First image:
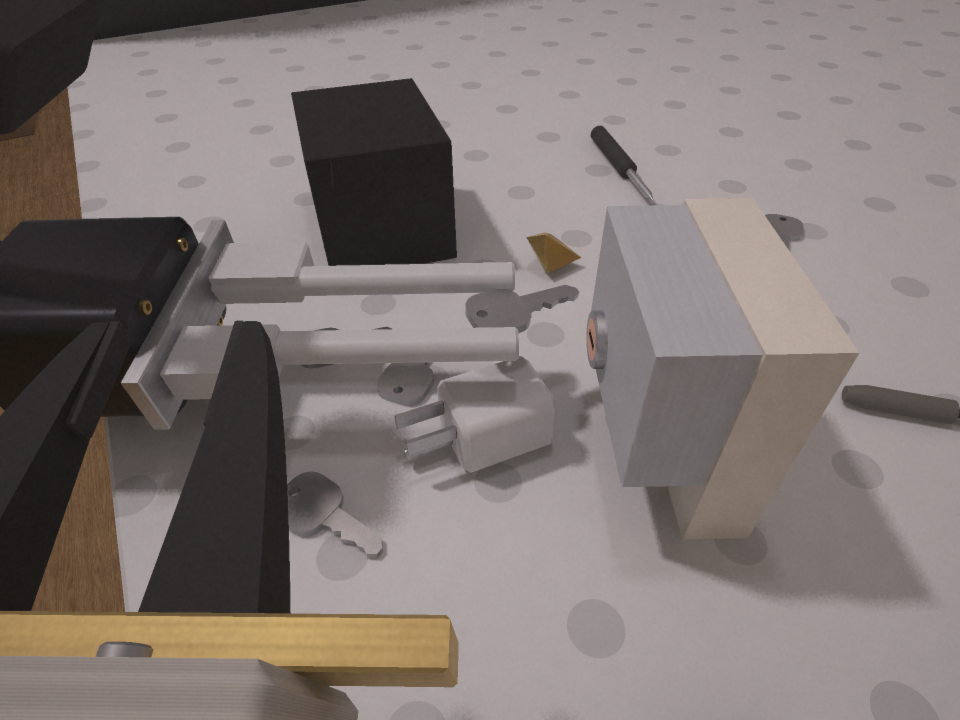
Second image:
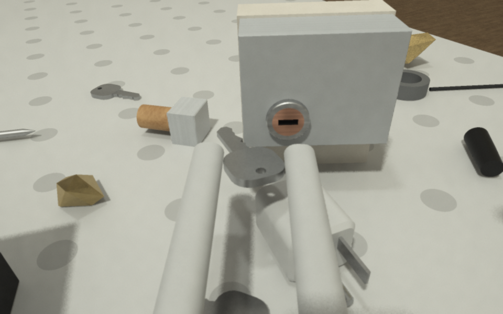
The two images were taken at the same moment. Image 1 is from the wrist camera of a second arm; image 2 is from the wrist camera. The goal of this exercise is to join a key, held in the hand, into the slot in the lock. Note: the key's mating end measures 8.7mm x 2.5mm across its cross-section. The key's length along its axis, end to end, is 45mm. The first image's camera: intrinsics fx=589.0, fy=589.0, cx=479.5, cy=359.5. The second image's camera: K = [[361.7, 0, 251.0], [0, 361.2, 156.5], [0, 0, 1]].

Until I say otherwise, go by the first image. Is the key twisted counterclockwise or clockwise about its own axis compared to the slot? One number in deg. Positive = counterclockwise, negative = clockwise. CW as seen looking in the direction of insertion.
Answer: -2
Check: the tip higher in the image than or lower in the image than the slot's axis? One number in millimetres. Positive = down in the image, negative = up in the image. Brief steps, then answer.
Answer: Tip at [577, 292], slot at [591, 339]
Gap along the axis ≈ 0.8 mm
Pushed straight in, it lands at [579, 292]
Its miss has a component of 47.8 px up in the image
Scale that way ≈ 2.77 px/mm
Offset = 47.8 / 2.77 = 17.3 mm
Answer: -17.3
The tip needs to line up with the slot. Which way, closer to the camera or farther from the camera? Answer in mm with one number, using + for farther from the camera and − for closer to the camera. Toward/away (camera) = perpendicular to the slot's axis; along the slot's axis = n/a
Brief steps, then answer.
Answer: The first image: tip at [577, 292], slot at [591, 339]
The second image: tip at [223, 129], slot at [288, 122]
Let g be the gap along the axis, d the offset away from the first image's camera, and s the offset downward in the first image
s ≈ -17.3 mm
In the first image it looks 5.2 mm out along the axis: 0.98 g + 0.19 d + 0.01 s = 5.2
In the second image it looks -29.7 mm across the axis (right is positive): -0.86 d + 0.5 s = -29.7
Solving: g = 0.7 mm, d = 24.5 mm
Answer: -24.5
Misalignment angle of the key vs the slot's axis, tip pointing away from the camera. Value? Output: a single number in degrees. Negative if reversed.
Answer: 21
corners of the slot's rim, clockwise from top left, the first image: [590, 327], [594, 345], [593, 352], [589, 334]
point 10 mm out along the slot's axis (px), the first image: [562, 340]
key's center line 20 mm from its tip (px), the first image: [531, 304]
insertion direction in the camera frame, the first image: [1.00, -0.02, 0.00]
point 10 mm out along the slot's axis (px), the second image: [290, 133]
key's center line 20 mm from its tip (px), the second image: [240, 149]
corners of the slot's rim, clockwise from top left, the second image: [278, 119], [298, 119], [298, 124], [278, 125]
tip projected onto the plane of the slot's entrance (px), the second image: [223, 128]
